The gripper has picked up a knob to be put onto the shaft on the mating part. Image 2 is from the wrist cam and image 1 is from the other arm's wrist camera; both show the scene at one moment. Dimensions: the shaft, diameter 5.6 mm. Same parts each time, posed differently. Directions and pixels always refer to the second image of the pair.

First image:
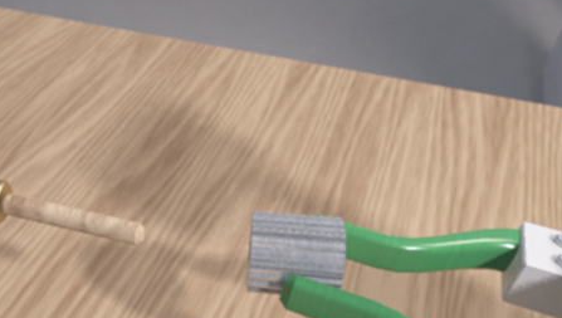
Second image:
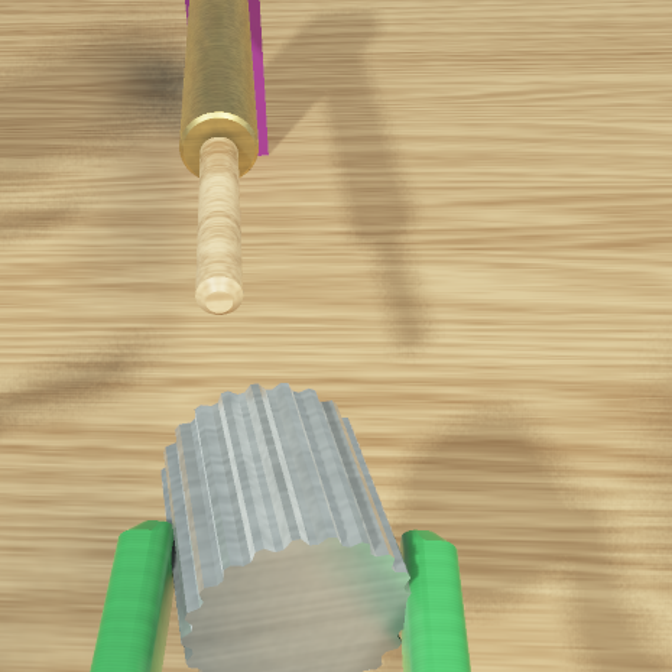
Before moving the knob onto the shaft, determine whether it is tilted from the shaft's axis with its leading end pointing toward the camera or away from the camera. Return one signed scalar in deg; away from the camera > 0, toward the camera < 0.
4
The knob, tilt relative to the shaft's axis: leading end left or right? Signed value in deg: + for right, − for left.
-8

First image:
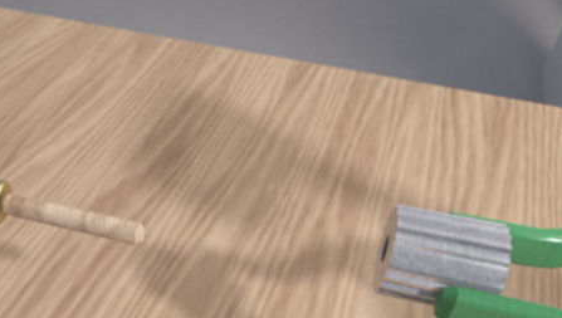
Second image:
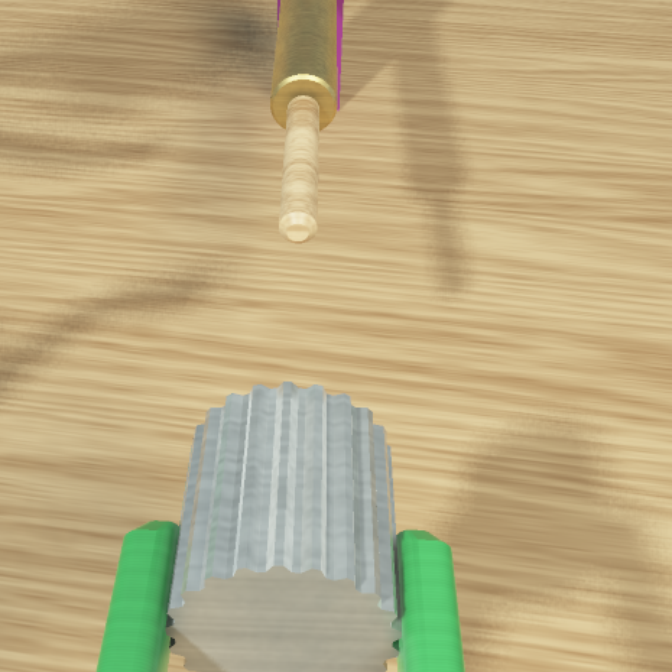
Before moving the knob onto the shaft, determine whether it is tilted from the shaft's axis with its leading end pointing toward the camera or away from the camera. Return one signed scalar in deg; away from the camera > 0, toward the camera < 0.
0
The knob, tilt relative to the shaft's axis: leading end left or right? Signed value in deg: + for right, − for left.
0
